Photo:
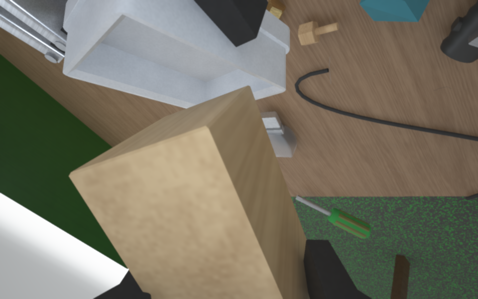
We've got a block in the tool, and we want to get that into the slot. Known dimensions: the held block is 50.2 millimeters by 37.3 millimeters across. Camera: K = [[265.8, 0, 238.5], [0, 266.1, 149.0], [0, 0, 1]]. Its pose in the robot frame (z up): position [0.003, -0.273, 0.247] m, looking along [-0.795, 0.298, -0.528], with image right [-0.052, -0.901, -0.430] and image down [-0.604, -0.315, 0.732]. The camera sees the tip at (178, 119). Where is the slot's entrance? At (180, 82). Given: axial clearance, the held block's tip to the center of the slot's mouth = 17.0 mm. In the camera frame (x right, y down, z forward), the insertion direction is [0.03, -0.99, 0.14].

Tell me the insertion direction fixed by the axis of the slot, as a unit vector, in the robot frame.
[0.48, 0.33, -0.81]

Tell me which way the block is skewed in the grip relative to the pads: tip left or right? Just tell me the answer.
left

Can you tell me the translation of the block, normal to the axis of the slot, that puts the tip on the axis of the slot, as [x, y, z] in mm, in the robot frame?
[-11.9, 6.5, -4.5]

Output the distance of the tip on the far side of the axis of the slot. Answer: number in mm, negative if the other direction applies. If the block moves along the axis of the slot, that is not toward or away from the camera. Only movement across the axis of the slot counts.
-14.3

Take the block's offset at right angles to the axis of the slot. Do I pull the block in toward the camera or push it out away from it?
Push it out away from the camera, 14.3 mm.

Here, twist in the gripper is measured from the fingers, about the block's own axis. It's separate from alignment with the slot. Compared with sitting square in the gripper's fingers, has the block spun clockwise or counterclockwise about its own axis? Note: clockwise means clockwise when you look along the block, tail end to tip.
counterclockwise

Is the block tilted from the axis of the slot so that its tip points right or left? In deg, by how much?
left, 28°

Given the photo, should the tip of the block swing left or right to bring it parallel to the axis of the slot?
right

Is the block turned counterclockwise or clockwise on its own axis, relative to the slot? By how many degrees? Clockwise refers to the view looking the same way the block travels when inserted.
clockwise, 28°

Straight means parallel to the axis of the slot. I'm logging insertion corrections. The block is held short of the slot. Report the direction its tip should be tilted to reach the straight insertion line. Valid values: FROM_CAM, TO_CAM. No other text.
FROM_CAM

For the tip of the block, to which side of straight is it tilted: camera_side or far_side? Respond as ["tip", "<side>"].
["tip", "camera_side"]

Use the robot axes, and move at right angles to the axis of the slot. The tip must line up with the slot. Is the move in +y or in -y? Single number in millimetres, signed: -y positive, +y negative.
-6.5

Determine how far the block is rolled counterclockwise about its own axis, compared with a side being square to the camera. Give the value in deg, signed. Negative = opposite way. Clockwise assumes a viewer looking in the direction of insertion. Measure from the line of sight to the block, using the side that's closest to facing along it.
28

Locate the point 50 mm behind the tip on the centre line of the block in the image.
(239, 250)

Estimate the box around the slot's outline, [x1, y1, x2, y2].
[74, 22, 276, 111]

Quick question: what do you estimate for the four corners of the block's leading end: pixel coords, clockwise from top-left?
(71, 172), (164, 116), (247, 85), (205, 125)

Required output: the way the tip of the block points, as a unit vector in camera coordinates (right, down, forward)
[-0.36, -0.89, -0.29]

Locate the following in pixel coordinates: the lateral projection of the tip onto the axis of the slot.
(177, 129)

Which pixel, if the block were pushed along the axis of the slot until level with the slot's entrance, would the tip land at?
(181, 65)
